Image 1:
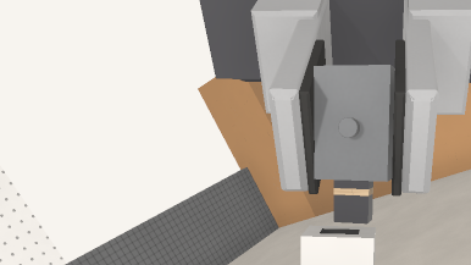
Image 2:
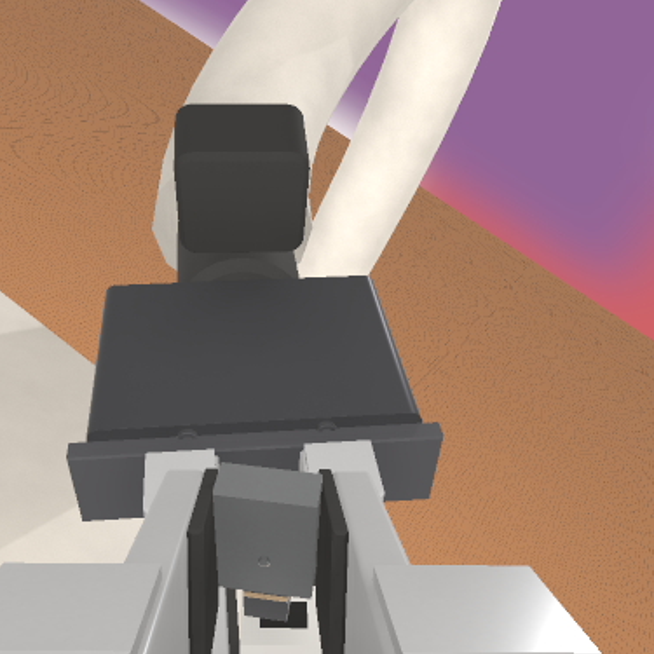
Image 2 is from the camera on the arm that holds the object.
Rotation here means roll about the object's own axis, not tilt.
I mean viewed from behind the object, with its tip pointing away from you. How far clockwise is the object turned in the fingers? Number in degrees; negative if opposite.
+9.1
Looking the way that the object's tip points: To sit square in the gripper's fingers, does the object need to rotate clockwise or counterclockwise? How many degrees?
counterclockwise, 9.1 deg
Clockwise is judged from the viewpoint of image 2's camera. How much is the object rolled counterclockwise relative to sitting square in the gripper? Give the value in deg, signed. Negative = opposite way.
-9.1
